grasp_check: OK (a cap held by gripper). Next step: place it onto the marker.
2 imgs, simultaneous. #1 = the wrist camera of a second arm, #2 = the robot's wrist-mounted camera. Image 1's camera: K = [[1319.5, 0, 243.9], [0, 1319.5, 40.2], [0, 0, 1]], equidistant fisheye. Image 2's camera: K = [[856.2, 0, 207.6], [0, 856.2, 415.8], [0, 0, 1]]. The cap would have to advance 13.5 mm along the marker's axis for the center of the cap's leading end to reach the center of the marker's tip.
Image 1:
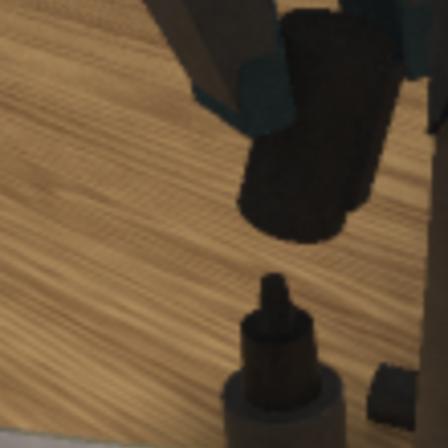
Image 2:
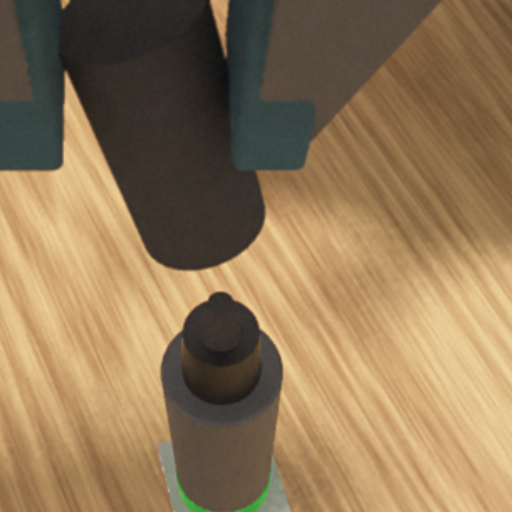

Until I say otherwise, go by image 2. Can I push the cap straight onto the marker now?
No. Swing the cap's rear end 12.9° right and 10.3° to the near side, pivoting on its leading end. Shift the cap 2 mm right and 4 mm to the near side. Then push it straight on.
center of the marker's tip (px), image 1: (273, 279)
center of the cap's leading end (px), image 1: (290, 213)
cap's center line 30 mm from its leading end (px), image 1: (334, 40)
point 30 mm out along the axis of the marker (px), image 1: (259, 110)
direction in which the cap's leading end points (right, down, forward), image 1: [-0.20, 0.89, 0.41]
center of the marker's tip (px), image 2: (220, 303)
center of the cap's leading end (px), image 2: (203, 223)
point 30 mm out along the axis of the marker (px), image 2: (218, 169)
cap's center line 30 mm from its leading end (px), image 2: (132, 22)
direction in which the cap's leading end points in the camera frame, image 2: [0.25, 0.53, 0.81]
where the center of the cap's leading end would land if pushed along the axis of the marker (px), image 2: (206, 278)
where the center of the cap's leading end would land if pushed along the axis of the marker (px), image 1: (296, 287)
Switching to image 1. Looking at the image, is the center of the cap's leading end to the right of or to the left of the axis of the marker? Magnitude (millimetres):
right, 4 mm
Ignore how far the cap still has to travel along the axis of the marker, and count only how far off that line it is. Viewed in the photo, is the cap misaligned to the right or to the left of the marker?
Right
